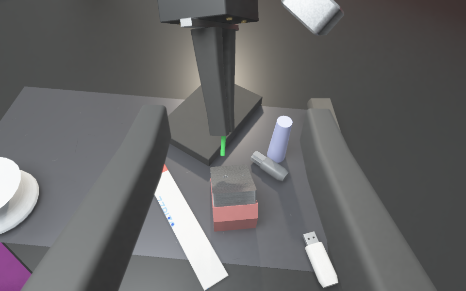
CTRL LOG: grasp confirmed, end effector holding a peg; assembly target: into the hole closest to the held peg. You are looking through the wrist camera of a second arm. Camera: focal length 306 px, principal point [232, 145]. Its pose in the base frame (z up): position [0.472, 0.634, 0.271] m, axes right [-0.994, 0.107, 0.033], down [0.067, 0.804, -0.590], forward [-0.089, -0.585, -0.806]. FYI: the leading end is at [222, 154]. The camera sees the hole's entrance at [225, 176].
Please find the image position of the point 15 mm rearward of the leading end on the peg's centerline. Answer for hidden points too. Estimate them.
[223, 141]

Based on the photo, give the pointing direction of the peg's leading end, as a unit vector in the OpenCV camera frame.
[-0.06, 0.91, 0.42]

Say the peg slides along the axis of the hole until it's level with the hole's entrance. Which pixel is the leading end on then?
[223, 177]

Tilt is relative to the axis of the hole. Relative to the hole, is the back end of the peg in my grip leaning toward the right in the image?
Yes

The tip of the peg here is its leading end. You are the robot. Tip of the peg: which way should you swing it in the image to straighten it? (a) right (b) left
a

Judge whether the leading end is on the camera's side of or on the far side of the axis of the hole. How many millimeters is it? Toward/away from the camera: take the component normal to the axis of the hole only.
Hard to tell from this view: probably between 6.0 mm to the camera's side and 4.0 mm to the far side. A closer look or another angle would help.

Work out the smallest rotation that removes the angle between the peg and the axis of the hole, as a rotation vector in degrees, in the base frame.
[6, 4, 3]

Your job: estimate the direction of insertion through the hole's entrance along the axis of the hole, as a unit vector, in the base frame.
[0.00, 0.57, -0.82]

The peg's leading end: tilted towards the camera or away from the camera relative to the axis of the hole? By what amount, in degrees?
Hard to tell from this view: somewhere between 5° towards and 25° away. I'd look again from closer, or from another side.

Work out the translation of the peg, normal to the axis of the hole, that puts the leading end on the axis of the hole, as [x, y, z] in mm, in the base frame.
[-1.6, -1.4, -1.0]
